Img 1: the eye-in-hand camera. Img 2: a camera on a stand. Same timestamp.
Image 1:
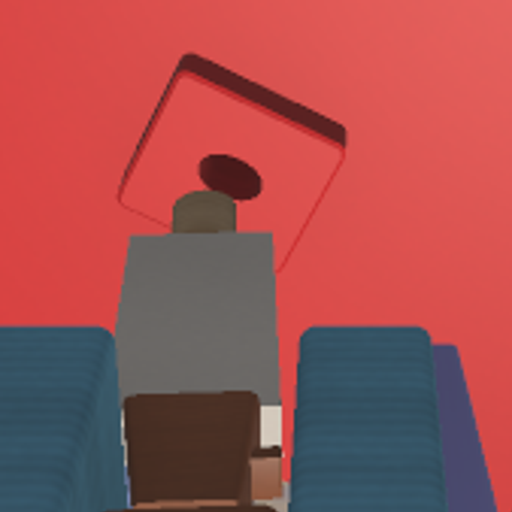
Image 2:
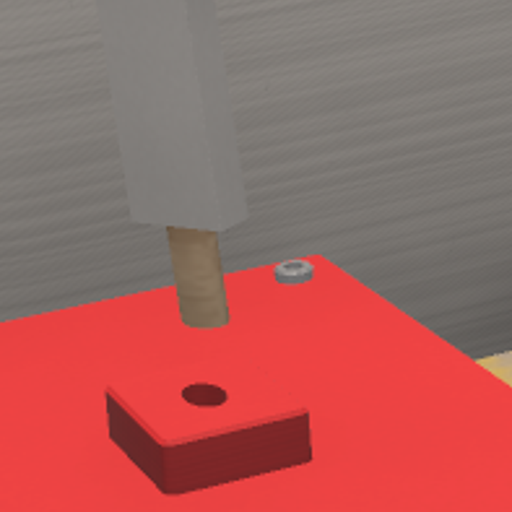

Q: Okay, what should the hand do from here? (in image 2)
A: Tilt the held piece's back end 4° right, pivoting on its tip. Turn it 27° clockwise, as seen from its back end. Shift the held piece 1 mm left and 2 mm to the far side. Then slide it straight in.
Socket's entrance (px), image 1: (230, 177)
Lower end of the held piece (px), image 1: (205, 206)
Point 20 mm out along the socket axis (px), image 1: (210, 280)
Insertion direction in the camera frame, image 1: [0.00, -0.44, 0.90]
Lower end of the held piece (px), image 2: (205, 321)
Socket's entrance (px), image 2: (204, 395)
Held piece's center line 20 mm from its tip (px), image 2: (172, 114)
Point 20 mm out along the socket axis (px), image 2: (187, 190)
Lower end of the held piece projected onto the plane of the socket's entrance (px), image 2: (212, 400)
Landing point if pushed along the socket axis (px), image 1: (212, 170)
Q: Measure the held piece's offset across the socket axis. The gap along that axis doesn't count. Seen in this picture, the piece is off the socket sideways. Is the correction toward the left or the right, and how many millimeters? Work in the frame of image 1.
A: Toward the right, 2 mm
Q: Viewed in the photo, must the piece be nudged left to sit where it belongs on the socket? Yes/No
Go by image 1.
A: No
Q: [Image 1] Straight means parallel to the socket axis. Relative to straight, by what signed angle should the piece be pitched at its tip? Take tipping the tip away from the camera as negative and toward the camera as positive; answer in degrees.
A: +2°
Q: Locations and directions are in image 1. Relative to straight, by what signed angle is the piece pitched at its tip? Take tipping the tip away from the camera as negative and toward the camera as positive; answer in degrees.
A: -2°
